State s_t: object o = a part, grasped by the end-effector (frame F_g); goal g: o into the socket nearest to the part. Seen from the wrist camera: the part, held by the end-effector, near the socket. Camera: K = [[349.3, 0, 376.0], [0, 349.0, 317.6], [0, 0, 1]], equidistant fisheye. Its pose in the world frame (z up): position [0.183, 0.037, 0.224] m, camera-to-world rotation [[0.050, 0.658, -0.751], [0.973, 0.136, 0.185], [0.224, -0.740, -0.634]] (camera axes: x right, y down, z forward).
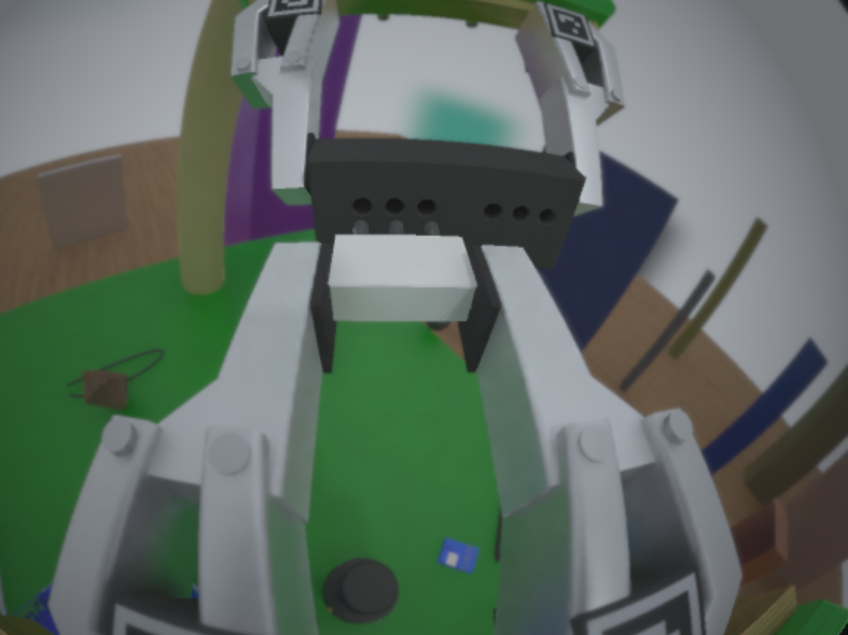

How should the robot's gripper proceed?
It's lined up and straight, so guide it straight in.
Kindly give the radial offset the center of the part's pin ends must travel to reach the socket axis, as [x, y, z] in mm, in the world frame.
[0.0, 0.0, 0.0]
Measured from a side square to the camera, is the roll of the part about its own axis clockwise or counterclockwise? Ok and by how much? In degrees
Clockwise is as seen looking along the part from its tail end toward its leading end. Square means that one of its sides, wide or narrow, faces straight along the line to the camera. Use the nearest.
clockwise, 7 degrees
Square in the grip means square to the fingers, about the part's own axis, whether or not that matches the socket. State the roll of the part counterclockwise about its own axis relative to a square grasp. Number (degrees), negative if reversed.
0
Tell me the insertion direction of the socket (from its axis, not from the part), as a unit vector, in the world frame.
[-0.99, 0.02, 0.12]
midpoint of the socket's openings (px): (394, 207)
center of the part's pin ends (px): (396, 226)
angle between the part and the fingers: 0 degrees
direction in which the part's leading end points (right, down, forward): [0.00, -0.74, 0.68]
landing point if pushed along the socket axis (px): (394, 207)
